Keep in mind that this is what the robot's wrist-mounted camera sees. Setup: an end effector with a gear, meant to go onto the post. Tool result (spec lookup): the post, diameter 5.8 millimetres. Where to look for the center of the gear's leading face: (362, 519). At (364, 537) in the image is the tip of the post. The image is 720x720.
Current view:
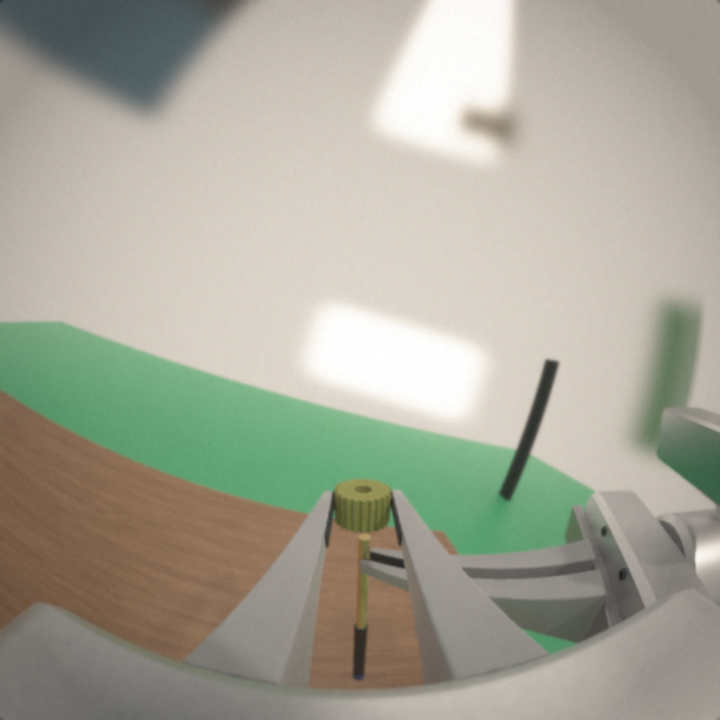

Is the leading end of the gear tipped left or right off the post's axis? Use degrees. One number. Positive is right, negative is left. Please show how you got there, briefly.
Leading end at (362, 519)
10 mm back along its center line: (362, 500)
If it were straight, that would be at (362, 500)
The difference has a component of 0.0 px left
At about 2.29 px/mm, that's 0.0 / 2.29 = 0.0 mm
Its tail end leans asin(0.0 / 10) = 0° that way
Final answer: 0
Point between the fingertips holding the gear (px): (362, 495)
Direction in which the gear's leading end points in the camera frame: [-0.03, 1.00, 0.02]
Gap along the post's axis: 11.0 mm
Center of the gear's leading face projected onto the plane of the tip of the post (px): (361, 538)
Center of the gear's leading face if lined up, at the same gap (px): (365, 517)
